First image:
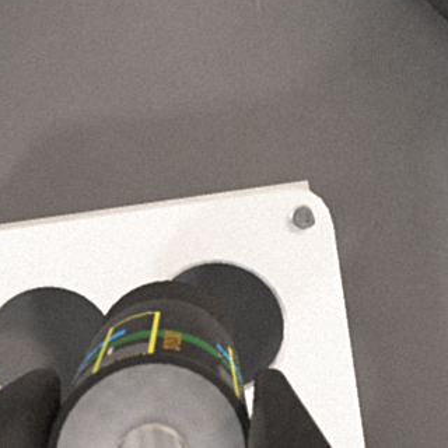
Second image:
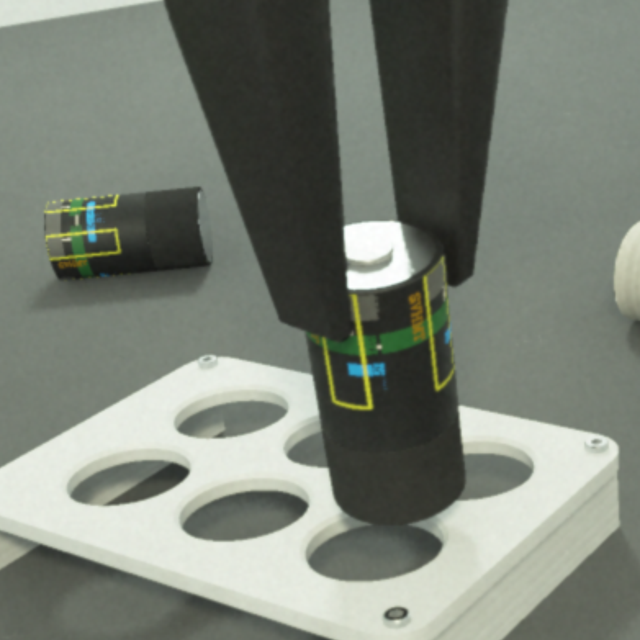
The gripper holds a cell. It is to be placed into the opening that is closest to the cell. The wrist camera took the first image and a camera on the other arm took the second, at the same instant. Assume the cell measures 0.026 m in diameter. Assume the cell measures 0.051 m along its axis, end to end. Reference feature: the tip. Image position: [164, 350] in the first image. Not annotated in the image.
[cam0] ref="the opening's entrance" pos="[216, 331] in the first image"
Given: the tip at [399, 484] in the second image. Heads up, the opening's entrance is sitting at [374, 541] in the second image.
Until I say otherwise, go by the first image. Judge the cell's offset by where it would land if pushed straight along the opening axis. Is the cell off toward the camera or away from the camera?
away from the camera

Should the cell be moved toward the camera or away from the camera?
toward the camera

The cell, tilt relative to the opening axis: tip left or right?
Left

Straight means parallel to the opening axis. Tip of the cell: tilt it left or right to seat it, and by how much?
Right by 4°

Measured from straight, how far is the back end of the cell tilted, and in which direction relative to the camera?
8°, toward the camera

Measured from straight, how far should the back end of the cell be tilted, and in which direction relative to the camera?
8°, away from the camera
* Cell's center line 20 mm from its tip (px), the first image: [160, 384]
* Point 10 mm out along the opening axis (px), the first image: [211, 351]
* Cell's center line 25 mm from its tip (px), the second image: [384, 376]
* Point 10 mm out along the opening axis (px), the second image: [367, 496]
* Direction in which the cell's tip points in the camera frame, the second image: [0.08, 0.79, 0.61]
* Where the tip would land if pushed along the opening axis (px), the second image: [403, 521]
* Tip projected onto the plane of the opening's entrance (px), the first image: [170, 335]
